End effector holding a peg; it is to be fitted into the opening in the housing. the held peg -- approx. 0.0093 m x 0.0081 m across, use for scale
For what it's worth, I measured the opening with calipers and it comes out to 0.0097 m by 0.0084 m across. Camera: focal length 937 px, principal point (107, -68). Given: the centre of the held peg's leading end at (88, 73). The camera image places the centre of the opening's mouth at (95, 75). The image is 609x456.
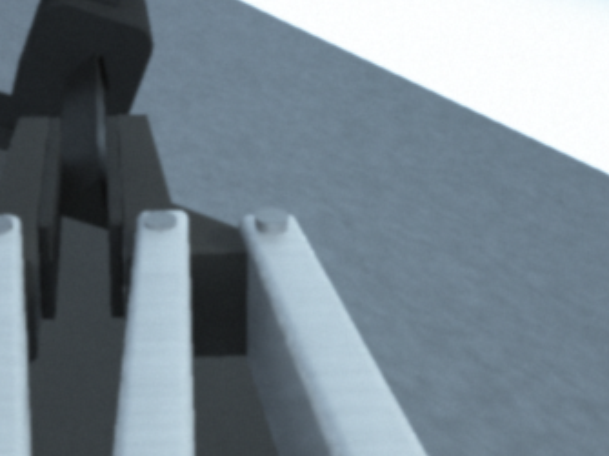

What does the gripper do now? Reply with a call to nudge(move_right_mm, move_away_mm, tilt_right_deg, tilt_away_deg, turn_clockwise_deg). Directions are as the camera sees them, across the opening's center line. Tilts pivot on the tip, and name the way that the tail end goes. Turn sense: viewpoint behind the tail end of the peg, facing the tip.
nudge(1.6, 1.6, 0, 3, 0)

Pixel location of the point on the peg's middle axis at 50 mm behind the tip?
(87, 157)

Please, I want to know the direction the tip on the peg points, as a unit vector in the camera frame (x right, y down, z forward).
[-0.02, -0.16, 0.99]

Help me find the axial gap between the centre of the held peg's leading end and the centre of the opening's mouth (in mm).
2.9 mm

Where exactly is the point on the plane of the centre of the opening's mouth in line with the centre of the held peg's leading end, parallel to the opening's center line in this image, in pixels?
(88, 68)

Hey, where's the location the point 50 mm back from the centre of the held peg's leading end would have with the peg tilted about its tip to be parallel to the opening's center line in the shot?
(86, 173)
